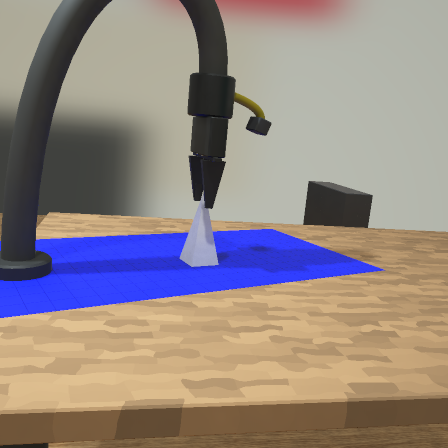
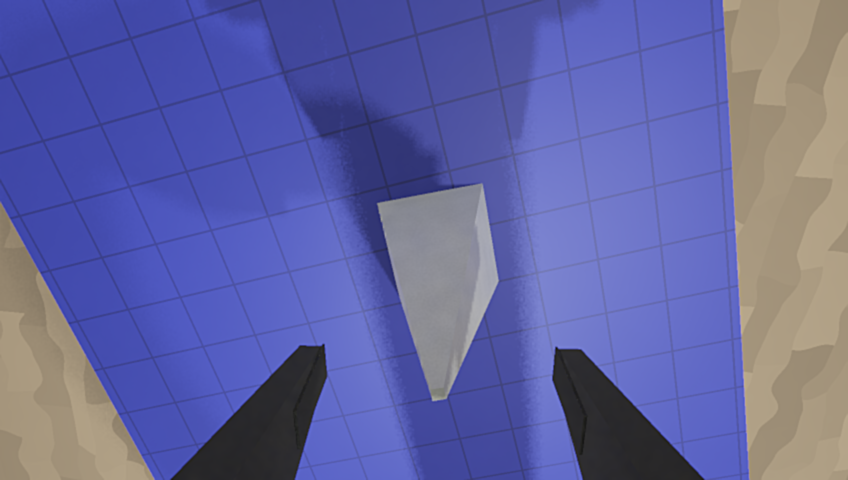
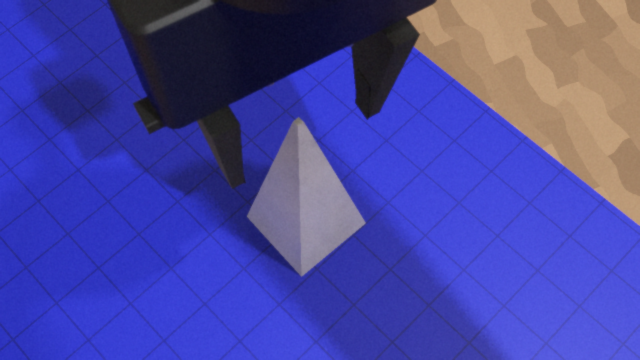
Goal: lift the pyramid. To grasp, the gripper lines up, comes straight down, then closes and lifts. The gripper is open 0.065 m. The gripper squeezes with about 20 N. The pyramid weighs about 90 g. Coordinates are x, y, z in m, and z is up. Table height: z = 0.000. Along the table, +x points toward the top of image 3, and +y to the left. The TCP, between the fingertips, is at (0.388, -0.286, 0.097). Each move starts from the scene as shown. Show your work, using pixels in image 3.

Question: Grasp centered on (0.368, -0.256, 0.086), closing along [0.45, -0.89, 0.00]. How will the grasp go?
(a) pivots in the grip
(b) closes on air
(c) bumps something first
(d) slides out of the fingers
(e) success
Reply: Open fingertips: (175, 219) and (300, 161)
Their height above the table: 0.086 m
Way in: a finger hits the pyramid at (295, 124).
Answer: c

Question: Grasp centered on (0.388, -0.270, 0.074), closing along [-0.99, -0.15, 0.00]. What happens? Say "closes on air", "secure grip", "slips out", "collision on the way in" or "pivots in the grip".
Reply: Open fingertips: (264, 109) and (281, 224)
Their height above the table: 0.074 m
Way in: clear.
The fingers overlap it by 0.015 m from their tips.
They meet a corner or a slope.
That's too steep for friction to hold.
Answer: slips out

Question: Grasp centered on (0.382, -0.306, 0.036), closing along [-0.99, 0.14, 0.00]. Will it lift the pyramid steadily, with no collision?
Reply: Open fingertips: (335, 262) and (350, 152)
Their height above the table: 0.036 m
Way in: clear.
The fingers overlap it by 0.027 m from their tips.
They meet a corner or a slope.
That's too steep for friction to hold.
Answer: No.

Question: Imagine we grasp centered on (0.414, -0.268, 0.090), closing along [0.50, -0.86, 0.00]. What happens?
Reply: Open fingertips: (208, 131) and (324, 73)
Their height above the table: 0.090 m
Way in: clear.
Between the pads: nothing. They close 0.017 m to the side of it.
Answer: The fingers miss it, and close on air.

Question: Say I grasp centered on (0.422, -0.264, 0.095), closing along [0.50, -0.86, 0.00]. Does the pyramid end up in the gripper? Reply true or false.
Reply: Open fingertips: (198, 113) and (315, 55)
Their height above the table: 0.095 m
Way in: clear.
Between the pads: nothing. They close 0.027 m to the side of it.
Answer: false

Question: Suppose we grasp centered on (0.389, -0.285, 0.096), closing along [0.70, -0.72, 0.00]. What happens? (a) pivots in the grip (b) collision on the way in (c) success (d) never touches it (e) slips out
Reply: Open fingertips: (249, 184) and (349, 99)
Their height above the table: 0.096 m
Way in: clear.
The fingers overlap it by 0.018 m from their tips.
Width at the pads: 0.010 m
Once gripped, the pads press on it about 10° from head-on.
Weight: about 90 g
Center of mass: (304, 198), 0.000 m horizontally from the middle of where it's gripped
The pads can hold that.
Answer: c

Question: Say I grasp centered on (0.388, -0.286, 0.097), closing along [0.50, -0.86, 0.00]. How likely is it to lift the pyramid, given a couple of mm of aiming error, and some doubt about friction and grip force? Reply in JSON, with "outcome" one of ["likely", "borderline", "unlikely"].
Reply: Open fingertips: (240, 173) and (360, 111)
Their height above the table: 0.097 m
Way in: clear.
The fingers overlap it by 0.017 m from their tips.
Width at the pads: 0.011 m
Once gripped, the pads press on it about 15° from head-on.
Weight: about 90 g
Center of mass: (304, 198), 0.001 m horizontally from the middle of where it's gripped
The pads can hold that.
Answer: {"outcome": "likely"}

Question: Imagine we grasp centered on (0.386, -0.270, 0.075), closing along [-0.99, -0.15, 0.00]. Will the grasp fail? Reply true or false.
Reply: Open fingertips: (264, 111) and (280, 227)
Their height above the table: 0.075 m
Way in: clear.
The fingers overlap it by 0.012 m from their tips.
They meet a corner or a slope.
That's too steep for friction to hold.
Answer: true
